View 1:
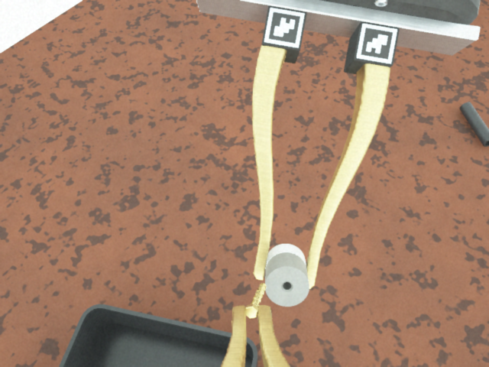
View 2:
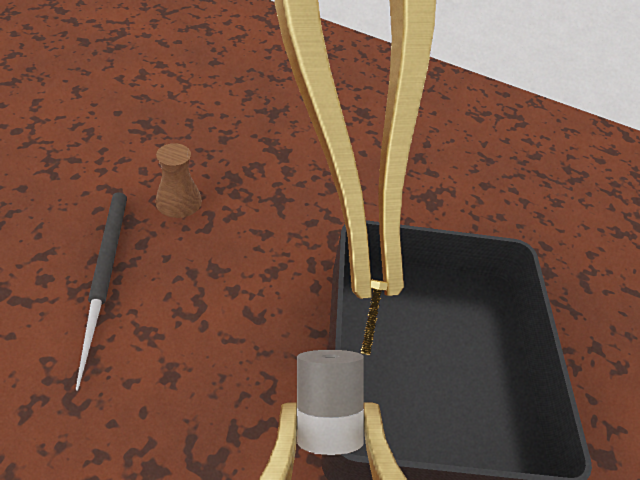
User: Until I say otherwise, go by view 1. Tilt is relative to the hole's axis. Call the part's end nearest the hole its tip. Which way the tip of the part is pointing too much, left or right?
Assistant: It points too much to the right.
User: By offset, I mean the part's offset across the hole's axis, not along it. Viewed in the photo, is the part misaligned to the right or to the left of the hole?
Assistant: Left
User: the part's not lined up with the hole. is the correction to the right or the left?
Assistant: to the right
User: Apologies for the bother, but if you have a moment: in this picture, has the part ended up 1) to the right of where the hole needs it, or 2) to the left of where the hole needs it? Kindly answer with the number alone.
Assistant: 2
